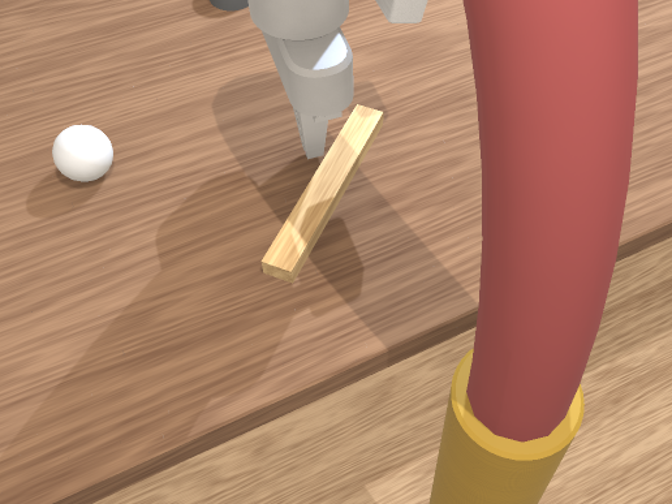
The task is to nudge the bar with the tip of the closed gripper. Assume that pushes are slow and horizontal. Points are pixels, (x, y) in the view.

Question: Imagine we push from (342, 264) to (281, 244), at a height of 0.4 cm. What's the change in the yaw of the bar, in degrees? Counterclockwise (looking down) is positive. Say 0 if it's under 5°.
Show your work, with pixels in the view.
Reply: In the view, it goes mostly left.
The center of mass is at (327, 186).
The push's line passes below the center of mass.
Pushing left, below the center of mass, turns it clockwise.
Answer: -18
